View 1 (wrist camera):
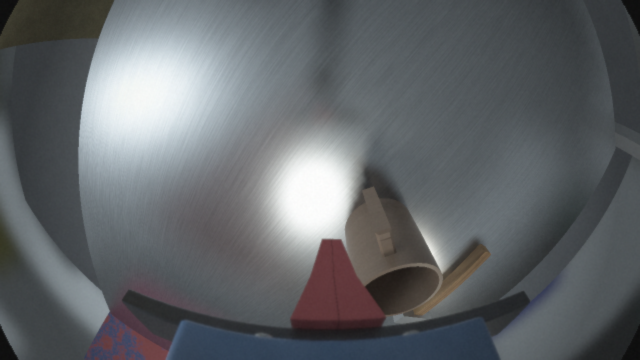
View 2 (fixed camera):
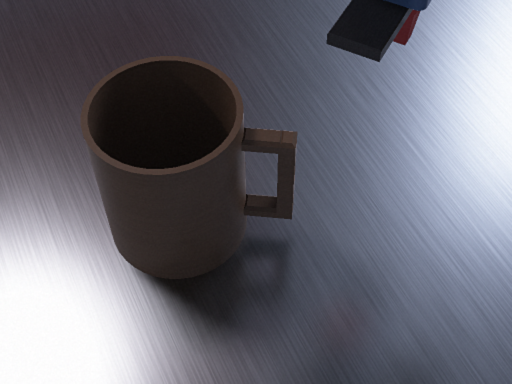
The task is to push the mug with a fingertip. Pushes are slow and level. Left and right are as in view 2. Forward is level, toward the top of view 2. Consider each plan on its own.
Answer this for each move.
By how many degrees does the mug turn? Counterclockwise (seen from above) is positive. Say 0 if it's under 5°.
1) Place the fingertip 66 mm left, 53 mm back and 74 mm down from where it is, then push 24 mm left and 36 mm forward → 14
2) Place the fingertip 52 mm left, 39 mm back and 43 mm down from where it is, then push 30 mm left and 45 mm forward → 16
